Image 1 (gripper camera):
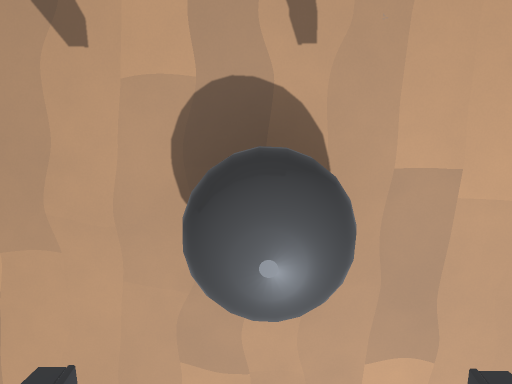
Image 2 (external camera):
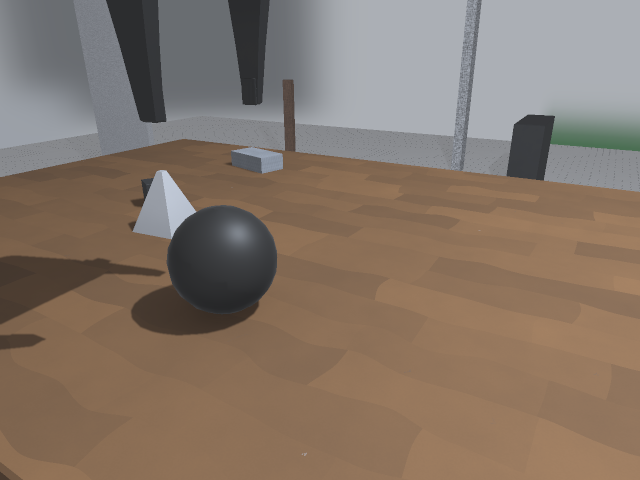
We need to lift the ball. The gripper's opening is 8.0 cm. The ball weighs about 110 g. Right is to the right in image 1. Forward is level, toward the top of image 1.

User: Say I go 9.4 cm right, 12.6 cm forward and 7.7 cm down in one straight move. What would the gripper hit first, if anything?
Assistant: Nothing
